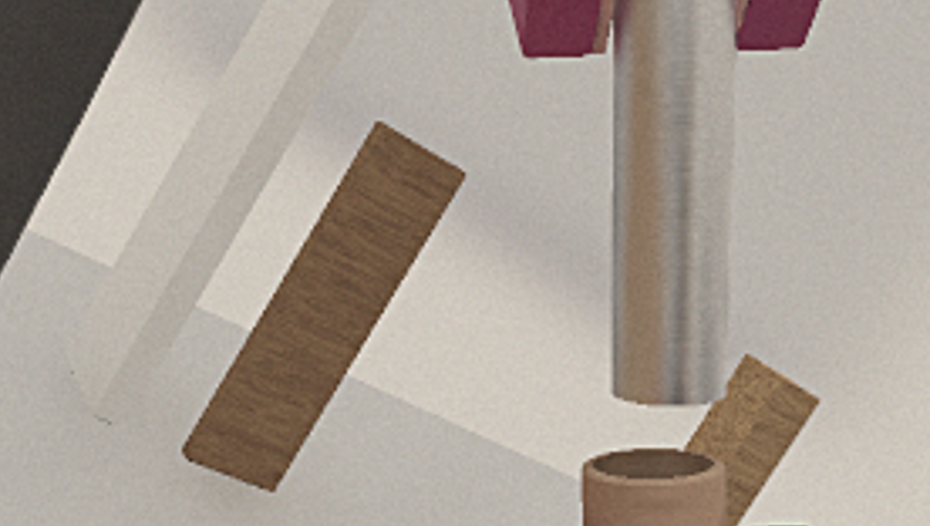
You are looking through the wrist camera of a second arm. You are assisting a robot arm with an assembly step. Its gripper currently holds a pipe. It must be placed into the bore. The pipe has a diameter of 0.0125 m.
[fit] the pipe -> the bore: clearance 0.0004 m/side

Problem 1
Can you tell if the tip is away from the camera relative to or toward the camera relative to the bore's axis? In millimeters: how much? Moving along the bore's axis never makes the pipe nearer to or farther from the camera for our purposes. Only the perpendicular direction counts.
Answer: toward, 0.6 mm
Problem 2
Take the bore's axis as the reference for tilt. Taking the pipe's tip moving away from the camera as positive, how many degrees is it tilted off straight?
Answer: 4°
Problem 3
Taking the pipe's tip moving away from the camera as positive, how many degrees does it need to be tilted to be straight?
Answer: -4°
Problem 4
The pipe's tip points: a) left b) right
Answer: a
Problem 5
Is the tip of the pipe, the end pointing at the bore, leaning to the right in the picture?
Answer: No
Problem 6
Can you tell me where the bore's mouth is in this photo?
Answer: [652, 463]
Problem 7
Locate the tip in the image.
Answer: [668, 391]
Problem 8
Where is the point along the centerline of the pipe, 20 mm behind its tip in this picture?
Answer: [671, 209]
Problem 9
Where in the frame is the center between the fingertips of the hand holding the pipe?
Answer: [674, 10]
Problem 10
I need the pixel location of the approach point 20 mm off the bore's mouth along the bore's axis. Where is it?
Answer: [648, 284]
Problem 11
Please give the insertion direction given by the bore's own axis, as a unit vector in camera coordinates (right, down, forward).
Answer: [0.04, 0.99, 0.15]
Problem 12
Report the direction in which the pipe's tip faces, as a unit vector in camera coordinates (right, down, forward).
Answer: [0.01, 0.98, 0.22]
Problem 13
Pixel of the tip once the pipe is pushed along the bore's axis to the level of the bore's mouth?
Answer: [669, 465]
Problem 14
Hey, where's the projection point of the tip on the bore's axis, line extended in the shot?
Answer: [651, 391]
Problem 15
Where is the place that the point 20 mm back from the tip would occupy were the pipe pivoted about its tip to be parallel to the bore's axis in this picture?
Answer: [664, 208]
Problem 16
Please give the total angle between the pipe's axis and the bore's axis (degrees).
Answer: 4 degrees
